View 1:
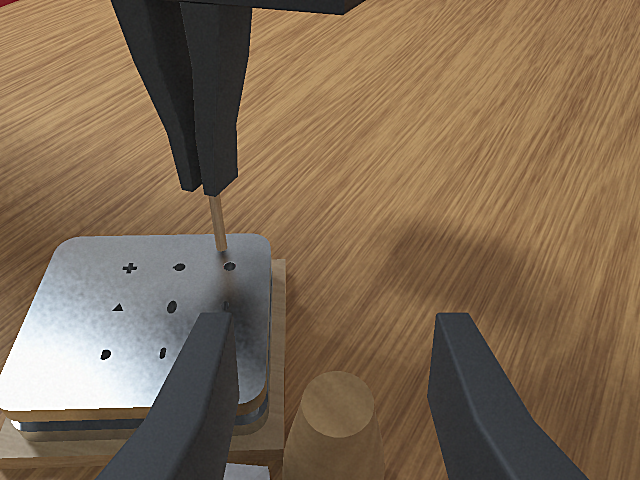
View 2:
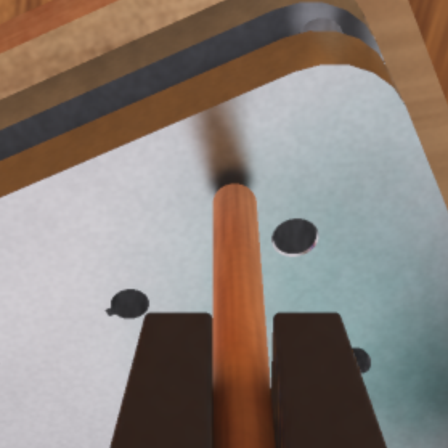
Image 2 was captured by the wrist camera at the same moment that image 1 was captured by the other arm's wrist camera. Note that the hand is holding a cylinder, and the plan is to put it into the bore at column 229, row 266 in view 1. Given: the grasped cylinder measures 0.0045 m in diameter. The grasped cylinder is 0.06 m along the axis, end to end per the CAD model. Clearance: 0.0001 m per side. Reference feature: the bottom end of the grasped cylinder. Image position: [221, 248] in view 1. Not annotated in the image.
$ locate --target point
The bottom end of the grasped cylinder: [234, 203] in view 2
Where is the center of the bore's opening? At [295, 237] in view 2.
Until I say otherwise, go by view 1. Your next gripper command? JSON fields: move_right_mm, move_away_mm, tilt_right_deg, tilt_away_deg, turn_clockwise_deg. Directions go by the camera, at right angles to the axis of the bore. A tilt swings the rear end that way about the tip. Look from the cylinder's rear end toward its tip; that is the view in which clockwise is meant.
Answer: {"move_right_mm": 1.9, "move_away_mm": -9.0, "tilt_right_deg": -1, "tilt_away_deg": -9, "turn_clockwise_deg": 0}
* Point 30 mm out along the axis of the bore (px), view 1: [220, 209]
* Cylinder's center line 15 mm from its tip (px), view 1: [217, 217]
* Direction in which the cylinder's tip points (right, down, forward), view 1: [0.01, 0.82, 0.58]
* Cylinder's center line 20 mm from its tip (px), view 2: [238, 310]
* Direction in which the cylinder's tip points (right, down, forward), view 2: [0.00, -0.43, 0.90]
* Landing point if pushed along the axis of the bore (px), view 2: [232, 193]
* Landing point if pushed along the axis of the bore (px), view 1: [222, 251]

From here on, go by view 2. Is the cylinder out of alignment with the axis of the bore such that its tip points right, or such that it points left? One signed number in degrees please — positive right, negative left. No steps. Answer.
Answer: 3.0

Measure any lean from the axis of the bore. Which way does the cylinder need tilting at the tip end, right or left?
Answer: Left

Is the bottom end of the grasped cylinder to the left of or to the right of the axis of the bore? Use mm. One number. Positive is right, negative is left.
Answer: -5.5

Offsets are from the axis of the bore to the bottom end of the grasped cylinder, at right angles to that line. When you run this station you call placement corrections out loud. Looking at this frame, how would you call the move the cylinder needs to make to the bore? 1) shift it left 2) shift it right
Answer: 2
